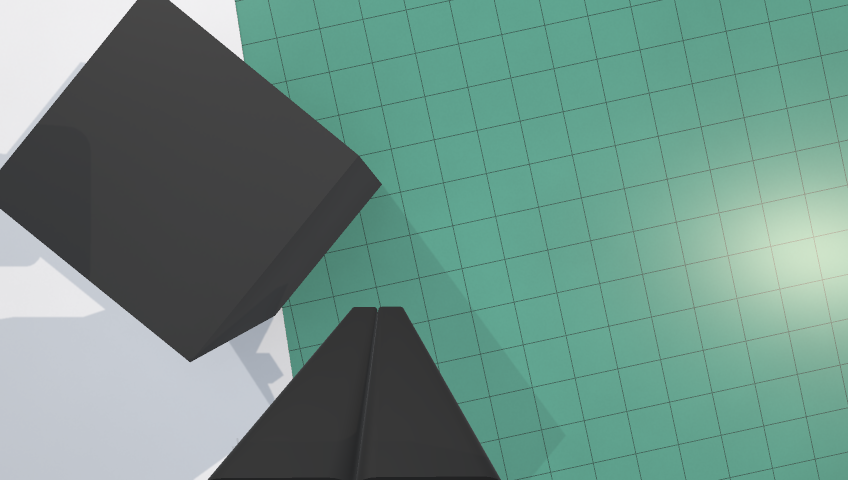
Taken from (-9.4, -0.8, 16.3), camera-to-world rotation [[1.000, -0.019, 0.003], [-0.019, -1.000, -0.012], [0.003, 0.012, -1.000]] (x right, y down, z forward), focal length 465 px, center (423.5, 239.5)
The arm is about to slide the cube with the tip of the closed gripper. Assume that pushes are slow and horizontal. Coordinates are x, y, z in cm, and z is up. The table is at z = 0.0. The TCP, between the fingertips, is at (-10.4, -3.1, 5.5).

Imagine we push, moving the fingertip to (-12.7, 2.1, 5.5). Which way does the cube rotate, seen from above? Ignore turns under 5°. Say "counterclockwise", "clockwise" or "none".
counterclockwise
